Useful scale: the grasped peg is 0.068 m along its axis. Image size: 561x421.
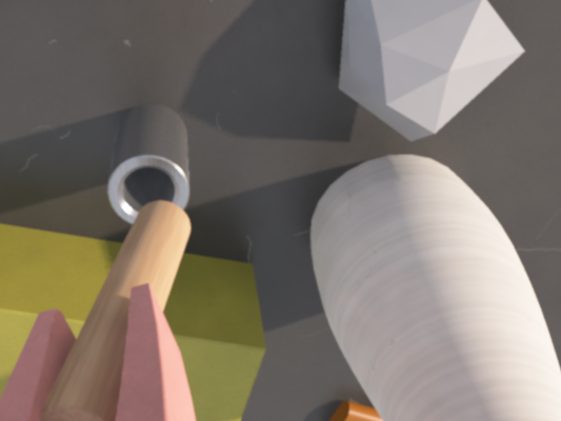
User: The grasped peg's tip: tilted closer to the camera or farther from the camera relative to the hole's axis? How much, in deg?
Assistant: 3 degrees farther
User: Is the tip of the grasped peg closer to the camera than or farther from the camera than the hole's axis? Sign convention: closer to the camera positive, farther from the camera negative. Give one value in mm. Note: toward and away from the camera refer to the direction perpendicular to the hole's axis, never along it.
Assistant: +1.8
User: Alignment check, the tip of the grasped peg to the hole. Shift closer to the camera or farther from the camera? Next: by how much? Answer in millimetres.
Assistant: 1.8 mm farther
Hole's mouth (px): (148, 193)
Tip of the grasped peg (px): (162, 225)
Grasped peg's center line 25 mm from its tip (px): (138, 284)
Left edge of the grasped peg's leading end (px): (135, 222)
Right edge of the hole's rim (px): (175, 194)
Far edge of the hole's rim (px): (147, 216)
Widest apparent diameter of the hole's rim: 54 px
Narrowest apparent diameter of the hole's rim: 47 px
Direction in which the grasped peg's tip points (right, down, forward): [0.22, -0.52, 0.82]
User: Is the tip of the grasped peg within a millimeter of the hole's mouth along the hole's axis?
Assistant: No
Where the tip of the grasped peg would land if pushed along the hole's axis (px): (163, 187)
